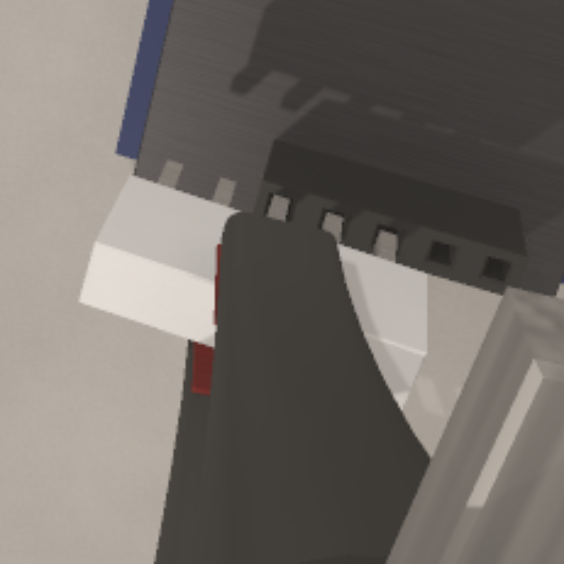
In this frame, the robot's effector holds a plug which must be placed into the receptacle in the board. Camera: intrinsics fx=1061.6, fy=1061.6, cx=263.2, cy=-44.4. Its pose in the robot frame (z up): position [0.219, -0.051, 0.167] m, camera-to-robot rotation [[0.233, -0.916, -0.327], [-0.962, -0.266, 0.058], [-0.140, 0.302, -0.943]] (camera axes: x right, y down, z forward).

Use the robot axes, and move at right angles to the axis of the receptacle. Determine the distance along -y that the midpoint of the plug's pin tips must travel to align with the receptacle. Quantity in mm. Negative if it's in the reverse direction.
16.3
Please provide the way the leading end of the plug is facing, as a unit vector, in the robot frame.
[0.00, 0.00, -1.00]
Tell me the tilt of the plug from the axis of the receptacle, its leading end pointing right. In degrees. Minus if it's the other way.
0.0
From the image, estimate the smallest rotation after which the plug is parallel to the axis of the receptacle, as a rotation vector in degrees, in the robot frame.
[0, 0, 0]
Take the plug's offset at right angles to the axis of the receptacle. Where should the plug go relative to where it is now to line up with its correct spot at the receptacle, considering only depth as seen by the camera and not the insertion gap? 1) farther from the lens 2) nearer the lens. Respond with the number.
1
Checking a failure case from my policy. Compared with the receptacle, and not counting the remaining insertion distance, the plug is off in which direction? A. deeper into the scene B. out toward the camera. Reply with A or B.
B
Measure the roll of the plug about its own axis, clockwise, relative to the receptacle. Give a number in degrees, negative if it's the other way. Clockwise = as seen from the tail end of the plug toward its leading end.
2.5
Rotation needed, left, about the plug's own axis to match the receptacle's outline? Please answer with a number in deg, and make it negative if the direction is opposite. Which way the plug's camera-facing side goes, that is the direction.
2.5
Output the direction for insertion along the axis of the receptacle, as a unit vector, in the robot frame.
[0.00, 0.00, -1.00]
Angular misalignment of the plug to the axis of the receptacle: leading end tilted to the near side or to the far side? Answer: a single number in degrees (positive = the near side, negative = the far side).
0.0
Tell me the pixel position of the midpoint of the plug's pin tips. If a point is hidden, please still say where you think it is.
(279, 204)
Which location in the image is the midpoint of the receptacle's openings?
(387, 239)
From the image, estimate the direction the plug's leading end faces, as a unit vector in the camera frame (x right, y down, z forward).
[0.14, -0.30, 0.94]
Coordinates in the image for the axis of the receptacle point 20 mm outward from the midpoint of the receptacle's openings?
(383, 327)
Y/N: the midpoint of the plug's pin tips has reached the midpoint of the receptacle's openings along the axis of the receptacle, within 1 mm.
yes
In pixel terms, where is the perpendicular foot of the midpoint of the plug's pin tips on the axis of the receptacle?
(387, 240)
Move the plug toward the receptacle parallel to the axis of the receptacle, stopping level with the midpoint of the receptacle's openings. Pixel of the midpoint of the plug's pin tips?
(279, 203)
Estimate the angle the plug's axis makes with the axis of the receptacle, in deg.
0.0
